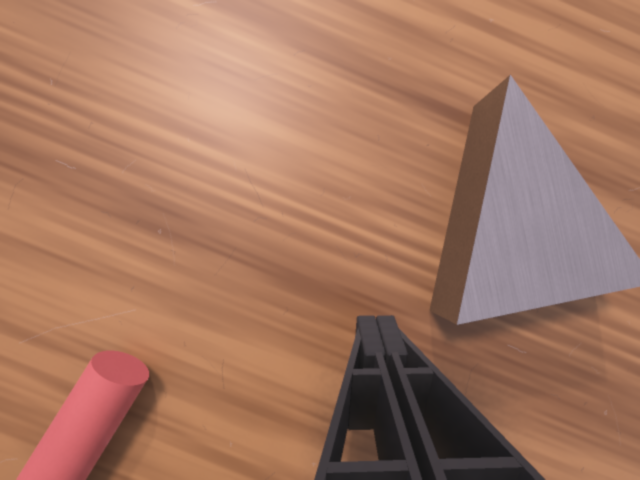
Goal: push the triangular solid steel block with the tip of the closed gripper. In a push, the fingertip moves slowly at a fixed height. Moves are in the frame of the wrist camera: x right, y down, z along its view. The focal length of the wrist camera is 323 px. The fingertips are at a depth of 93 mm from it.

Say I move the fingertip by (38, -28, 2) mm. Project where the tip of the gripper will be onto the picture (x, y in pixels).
(501, 240)

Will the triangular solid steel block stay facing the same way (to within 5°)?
No
